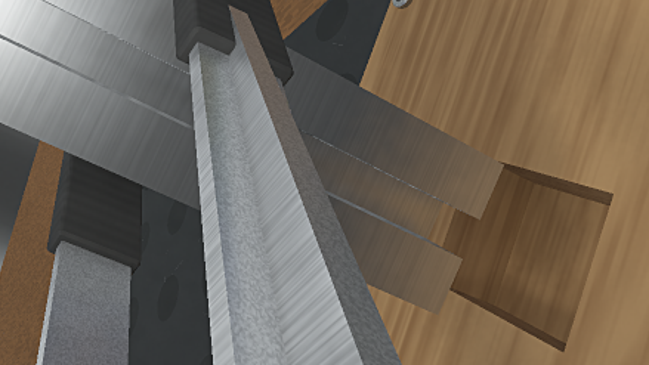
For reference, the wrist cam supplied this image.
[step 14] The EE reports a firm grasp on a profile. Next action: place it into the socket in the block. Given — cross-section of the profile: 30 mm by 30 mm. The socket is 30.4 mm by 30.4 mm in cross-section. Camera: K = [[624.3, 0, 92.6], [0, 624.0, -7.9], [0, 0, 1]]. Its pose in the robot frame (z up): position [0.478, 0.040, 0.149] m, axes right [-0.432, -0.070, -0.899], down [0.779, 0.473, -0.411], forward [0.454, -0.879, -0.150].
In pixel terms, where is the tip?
(410, 207)
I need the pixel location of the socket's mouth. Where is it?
(513, 240)
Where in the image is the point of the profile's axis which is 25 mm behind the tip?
(317, 161)
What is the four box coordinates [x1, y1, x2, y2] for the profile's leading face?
[334, 123, 504, 315]
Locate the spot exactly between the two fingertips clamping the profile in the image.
(155, 43)
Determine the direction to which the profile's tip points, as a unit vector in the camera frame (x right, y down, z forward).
[0.86, 0.45, 0.25]
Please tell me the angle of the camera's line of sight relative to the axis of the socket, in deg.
38.1°
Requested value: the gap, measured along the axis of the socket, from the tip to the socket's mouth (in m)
0.0222 m
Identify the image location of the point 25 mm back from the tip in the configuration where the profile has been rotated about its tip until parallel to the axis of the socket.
(314, 165)
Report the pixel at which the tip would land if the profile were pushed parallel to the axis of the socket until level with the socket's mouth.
(488, 241)
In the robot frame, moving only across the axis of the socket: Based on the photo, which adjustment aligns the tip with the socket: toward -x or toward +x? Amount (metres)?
-x, 0.0047 m
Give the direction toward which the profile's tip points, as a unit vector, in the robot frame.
[0.09, -0.07, -0.99]
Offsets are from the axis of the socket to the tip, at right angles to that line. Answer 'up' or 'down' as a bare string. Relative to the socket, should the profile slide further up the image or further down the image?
up
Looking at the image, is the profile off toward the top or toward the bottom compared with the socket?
It's off toward the bottom of the image.
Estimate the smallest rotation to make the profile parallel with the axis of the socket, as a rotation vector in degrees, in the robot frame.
[-1, 2, 0]
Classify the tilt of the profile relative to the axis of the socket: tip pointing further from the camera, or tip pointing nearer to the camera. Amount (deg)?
further, 0.5°
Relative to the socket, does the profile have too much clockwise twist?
Yes.
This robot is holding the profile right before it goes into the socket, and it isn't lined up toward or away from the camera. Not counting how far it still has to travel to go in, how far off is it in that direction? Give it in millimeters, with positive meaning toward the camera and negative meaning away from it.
-5.1 mm
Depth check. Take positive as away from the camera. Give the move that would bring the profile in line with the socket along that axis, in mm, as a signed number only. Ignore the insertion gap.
-5.1
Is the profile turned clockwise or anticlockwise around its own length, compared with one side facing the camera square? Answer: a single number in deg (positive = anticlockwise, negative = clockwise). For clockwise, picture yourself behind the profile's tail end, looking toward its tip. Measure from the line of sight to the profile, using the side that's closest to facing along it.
-1.0
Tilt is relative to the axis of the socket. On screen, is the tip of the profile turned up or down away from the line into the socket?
down
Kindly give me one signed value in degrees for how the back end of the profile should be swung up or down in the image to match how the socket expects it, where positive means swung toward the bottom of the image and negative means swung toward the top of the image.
+2.1°
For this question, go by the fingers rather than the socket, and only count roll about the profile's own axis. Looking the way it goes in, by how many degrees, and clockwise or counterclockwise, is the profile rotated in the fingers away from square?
It's rotated 31.3° counterclockwise away from square.
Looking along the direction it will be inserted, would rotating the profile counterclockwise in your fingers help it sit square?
No
